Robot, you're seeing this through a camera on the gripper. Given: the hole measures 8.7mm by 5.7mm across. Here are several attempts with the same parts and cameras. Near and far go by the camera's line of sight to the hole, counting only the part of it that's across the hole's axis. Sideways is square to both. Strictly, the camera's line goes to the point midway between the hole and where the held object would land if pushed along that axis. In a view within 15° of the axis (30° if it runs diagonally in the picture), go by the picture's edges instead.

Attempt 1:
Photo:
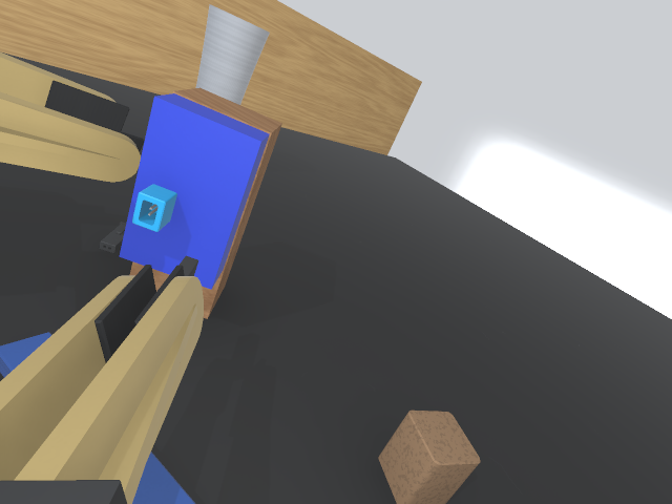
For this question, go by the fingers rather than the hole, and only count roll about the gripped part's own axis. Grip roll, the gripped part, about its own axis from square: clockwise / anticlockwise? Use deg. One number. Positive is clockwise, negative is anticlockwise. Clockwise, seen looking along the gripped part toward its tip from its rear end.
22
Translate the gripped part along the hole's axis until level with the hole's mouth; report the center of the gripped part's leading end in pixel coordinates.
(195, 258)

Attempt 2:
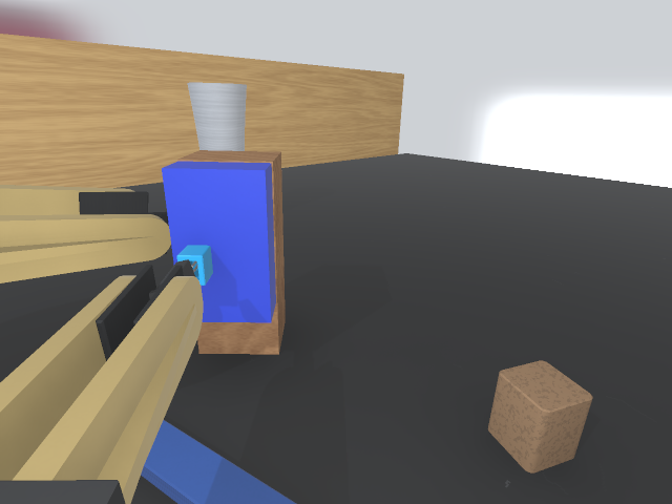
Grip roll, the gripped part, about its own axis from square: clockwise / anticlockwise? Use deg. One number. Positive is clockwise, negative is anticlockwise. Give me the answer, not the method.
-13
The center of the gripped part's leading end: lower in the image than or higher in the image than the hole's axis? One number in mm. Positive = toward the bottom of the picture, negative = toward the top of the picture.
-4
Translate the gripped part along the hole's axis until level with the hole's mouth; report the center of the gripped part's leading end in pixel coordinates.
(192, 262)

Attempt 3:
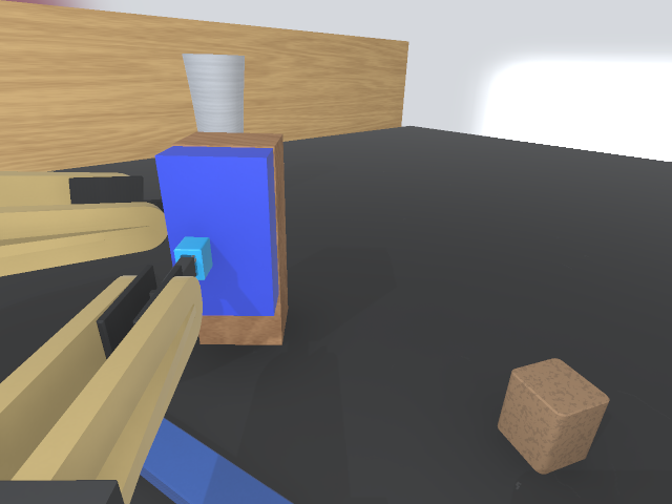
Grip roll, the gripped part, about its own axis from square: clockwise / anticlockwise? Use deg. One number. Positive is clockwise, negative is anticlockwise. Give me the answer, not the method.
0
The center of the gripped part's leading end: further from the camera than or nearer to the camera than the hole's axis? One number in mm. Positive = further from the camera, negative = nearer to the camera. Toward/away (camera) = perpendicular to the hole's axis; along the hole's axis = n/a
0
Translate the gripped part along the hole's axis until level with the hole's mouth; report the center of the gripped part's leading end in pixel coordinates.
(189, 265)

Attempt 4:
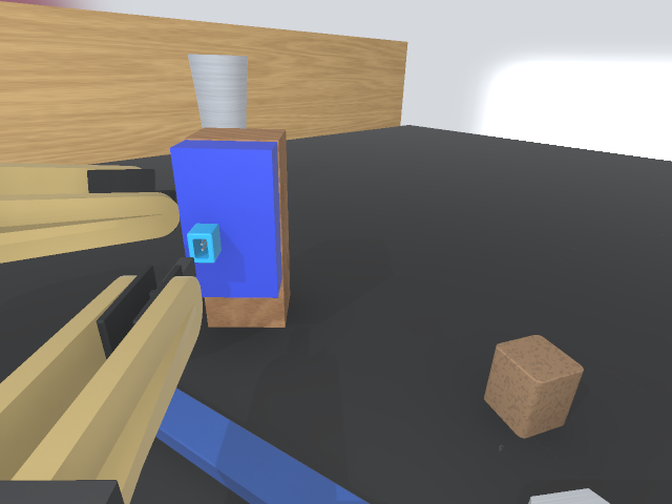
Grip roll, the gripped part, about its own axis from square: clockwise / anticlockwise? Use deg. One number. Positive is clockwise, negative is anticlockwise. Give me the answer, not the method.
0
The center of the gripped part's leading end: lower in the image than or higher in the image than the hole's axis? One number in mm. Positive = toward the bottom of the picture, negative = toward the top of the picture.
0
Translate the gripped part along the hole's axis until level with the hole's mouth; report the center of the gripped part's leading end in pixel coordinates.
(200, 248)

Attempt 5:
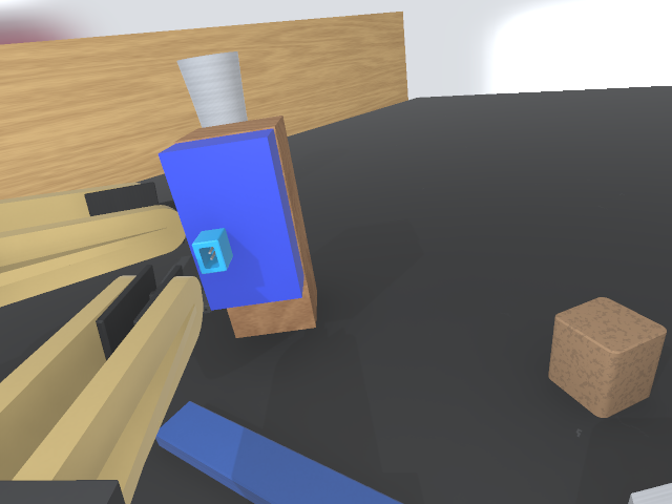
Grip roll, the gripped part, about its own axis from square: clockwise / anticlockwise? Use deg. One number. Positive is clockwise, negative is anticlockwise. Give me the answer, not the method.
-10
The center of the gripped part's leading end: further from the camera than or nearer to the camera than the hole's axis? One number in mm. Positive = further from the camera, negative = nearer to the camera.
6
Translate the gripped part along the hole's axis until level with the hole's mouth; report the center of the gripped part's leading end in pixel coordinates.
(190, 263)

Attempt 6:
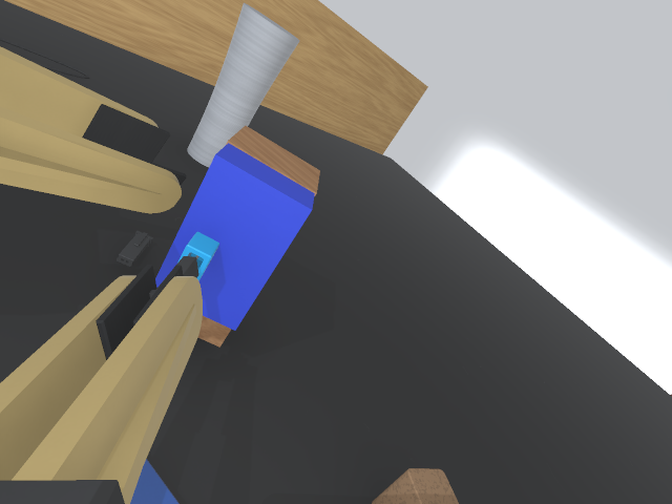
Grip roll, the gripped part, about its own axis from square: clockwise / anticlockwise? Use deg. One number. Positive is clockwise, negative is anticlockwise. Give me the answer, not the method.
0
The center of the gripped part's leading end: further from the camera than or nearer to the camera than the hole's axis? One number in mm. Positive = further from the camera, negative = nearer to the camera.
0
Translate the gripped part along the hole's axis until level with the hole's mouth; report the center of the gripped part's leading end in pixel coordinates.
(192, 263)

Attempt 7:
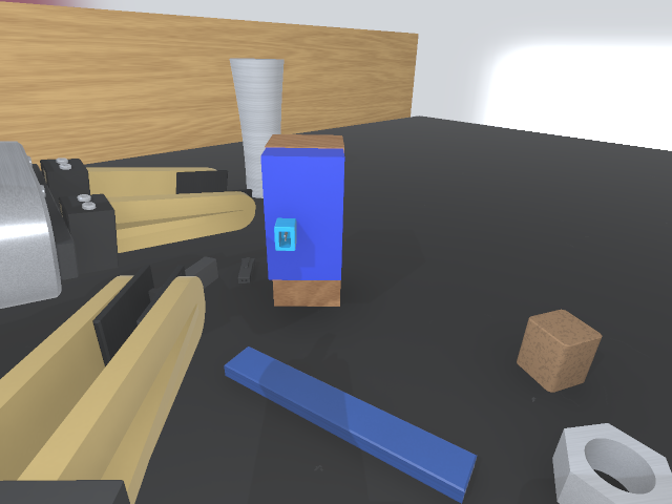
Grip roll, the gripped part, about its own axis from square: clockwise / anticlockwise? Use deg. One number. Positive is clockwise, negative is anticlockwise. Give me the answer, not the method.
0
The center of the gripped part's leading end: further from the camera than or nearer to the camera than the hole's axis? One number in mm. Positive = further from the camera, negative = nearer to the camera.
-3
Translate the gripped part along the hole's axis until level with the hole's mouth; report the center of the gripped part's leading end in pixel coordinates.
(238, 217)
